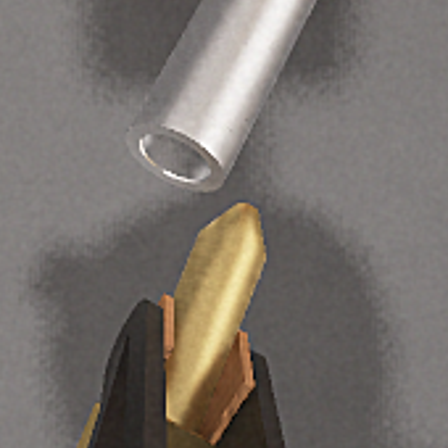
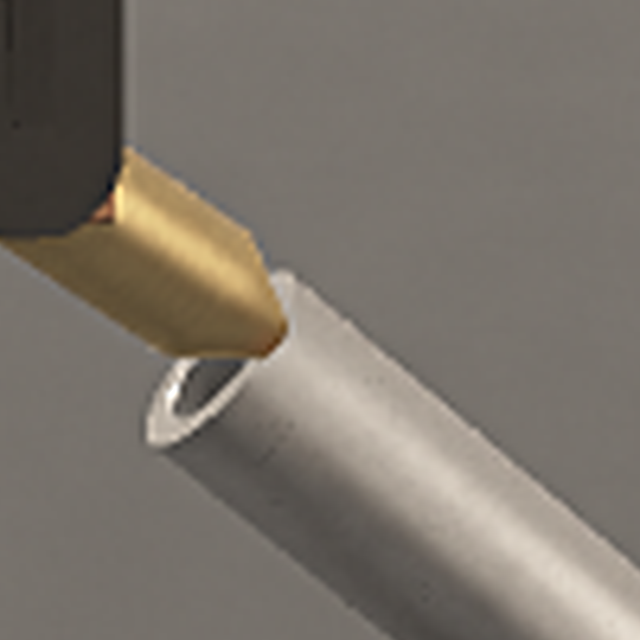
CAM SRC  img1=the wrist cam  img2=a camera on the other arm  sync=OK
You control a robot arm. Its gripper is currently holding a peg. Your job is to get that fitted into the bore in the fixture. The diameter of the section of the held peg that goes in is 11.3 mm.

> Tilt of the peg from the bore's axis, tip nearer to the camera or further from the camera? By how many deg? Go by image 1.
6° nearer
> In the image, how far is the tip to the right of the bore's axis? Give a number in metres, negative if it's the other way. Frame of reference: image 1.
0.0140
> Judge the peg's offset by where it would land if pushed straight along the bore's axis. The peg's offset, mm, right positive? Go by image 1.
14.0 mm
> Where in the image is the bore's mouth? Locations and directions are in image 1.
[174, 158]
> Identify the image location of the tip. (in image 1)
[247, 208]
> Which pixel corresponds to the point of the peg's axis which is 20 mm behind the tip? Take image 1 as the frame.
[201, 322]
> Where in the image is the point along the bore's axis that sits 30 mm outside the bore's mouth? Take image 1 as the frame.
[89, 317]
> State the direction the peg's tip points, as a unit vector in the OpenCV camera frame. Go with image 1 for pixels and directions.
[0.37, -0.87, 0.32]
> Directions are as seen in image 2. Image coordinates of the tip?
[272, 339]
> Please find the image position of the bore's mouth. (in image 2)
[219, 358]
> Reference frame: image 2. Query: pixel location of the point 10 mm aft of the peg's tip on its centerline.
[171, 269]
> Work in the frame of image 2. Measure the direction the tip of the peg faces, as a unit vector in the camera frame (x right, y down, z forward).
[0.75, 0.51, 0.43]
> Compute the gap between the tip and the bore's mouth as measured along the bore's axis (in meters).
0.0020
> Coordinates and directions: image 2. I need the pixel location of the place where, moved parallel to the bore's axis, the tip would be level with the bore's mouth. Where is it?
[291, 355]
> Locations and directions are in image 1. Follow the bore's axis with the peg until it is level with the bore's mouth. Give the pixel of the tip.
[252, 198]
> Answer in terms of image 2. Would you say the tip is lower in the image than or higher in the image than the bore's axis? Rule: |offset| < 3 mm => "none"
higher
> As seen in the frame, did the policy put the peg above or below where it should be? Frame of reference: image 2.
Above
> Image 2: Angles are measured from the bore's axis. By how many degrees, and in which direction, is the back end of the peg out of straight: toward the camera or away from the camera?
6°, toward the camera
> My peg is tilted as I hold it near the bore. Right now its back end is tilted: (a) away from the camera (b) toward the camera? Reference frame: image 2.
b
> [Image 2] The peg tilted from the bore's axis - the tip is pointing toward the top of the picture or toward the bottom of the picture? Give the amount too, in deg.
5° up
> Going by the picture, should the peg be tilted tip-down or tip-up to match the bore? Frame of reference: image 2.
tip-down
